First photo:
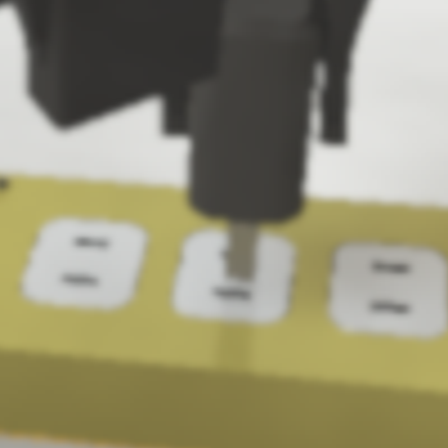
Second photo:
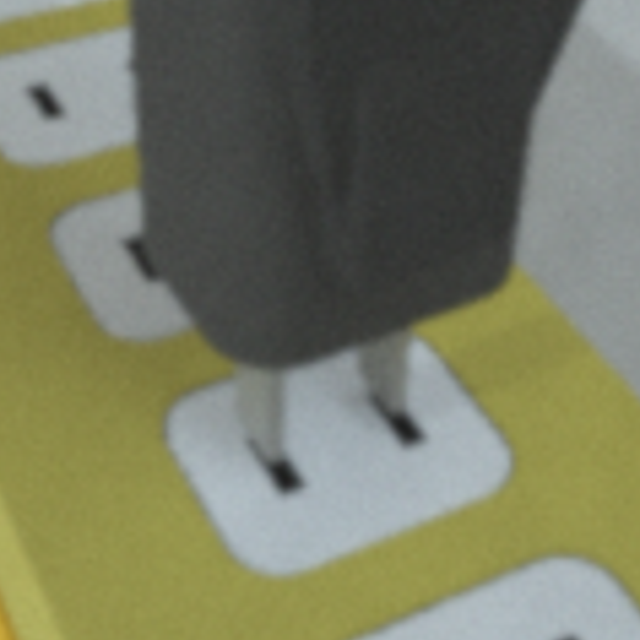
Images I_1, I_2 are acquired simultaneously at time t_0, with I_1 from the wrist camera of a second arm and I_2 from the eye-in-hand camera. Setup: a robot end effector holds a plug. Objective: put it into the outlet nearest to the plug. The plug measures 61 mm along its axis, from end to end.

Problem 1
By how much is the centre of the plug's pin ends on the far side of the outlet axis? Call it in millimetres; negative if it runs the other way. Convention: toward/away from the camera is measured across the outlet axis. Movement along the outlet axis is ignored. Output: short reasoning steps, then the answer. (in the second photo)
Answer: The second photo: tip at [321, 415], outlet at [337, 439]
The first photo: tip at [241, 260], outlet at [235, 273]
Let g be the gap along the axis, d the offset away from the second photo's camera, and s the offset to the right in the second photo
s ≈ -1.6 mm
In the second photo it looks 2.0 mm out along the axis: 0.66 g + 0.75 d + 0.01 s = 2.0
In the first photo it looks 2.7 mm out along the axis: 0.79 g - 0.36 d - 0.49 s = 2.7
Solving: g = 2.6 mm, d = 0.4 mm
Answer: +0.4
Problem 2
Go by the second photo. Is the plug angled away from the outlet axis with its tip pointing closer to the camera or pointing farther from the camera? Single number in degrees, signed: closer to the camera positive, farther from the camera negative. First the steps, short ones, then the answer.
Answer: Tip at [321, 415]
10 mm back along its center line: [324, 335]
If it were straight, that would be at [326, 338]
The difference has a component of 2.7 px farther from the camera
At about 8.11 px/mm, that's 2.7 / 8.11 = 0.3 mm
Its tail end leans asin(0.3 / 10) = 2° that way, so its tip points closer to the camera
Answer: +2
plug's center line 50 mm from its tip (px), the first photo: [257, 43]
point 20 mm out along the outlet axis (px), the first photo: [236, 191]
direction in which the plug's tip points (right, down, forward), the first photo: [0.00, 0.86, 0.51]
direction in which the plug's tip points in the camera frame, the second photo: [-0.03, 0.80, 0.60]
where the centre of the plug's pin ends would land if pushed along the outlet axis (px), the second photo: [320, 434]
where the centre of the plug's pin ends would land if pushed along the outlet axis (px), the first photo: [241, 270]
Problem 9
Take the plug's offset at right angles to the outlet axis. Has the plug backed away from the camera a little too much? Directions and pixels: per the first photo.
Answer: Yes
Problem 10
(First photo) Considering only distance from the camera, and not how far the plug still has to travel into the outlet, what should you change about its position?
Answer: Move it closer to the camera
